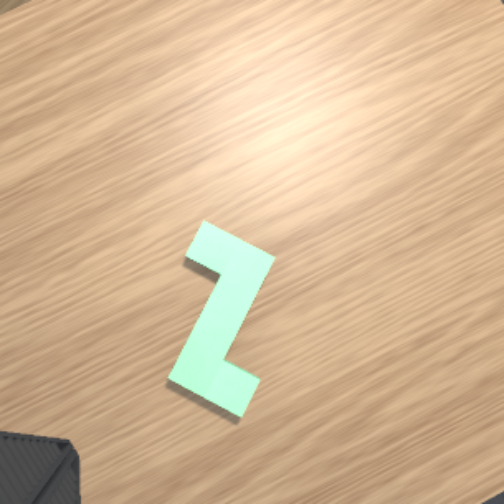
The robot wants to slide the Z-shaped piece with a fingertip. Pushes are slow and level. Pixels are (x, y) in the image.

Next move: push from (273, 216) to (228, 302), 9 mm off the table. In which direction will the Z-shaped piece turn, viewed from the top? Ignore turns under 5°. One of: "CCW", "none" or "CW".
none

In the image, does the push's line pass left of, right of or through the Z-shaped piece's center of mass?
Through it
